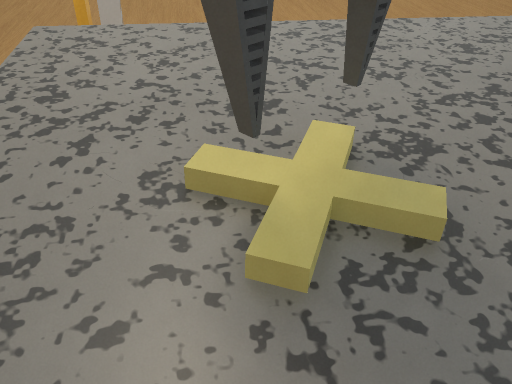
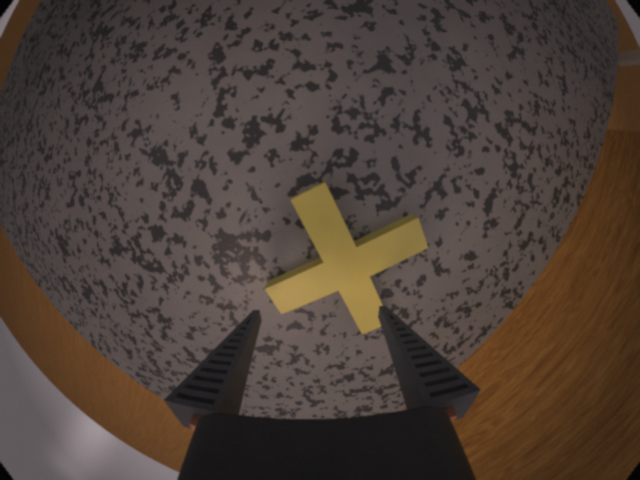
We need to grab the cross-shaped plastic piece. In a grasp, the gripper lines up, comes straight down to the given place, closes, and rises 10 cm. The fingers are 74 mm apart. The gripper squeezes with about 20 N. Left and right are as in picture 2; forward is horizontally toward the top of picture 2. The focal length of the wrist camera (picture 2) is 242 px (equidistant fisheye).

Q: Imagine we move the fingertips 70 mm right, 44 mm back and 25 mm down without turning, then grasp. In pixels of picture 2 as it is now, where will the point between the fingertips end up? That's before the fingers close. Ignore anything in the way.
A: (403, 335)

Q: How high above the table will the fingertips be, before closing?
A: 9 mm

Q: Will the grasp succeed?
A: No
